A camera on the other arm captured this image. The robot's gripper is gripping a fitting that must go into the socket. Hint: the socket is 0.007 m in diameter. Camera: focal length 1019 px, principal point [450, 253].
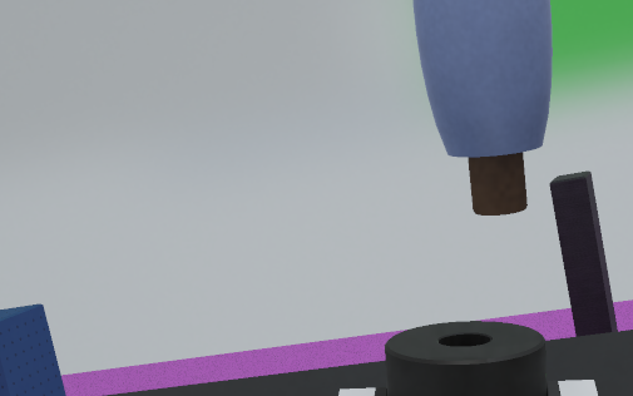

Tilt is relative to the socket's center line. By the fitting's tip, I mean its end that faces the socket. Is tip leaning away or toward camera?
away

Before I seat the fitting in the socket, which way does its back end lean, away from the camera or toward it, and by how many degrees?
Toward the camera, by 3 degrees.

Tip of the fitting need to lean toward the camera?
Yes

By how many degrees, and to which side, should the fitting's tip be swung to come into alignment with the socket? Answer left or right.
3 degrees, left

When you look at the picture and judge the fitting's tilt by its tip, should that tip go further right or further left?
The tip should go further left.

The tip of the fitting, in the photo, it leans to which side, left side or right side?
right

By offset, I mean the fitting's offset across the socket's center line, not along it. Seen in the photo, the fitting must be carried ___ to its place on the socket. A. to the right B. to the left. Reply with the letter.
B

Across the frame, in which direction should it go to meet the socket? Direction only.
left

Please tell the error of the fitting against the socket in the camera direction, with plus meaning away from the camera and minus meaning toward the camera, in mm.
-8 mm
